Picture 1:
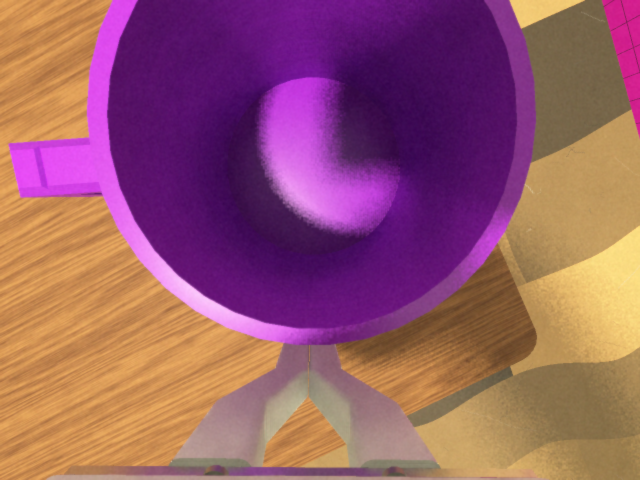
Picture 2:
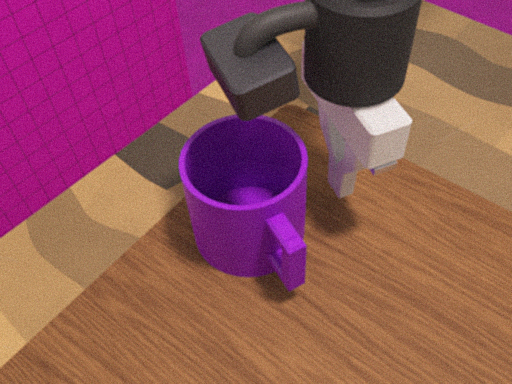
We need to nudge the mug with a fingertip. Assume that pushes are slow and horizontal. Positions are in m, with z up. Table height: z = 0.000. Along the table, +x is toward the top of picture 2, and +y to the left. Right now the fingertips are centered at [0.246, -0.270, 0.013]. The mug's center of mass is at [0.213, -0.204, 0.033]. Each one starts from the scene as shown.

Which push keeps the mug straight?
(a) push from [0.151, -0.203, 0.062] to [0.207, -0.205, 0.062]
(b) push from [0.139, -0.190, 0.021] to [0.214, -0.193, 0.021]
(a)

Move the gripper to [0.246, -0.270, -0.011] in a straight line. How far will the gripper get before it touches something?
About 0.013 m

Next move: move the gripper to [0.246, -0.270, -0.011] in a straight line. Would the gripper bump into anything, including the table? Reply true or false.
true

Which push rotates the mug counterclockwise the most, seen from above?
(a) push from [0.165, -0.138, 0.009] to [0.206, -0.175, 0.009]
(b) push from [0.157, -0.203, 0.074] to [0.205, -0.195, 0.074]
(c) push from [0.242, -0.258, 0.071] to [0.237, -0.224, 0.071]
(c)
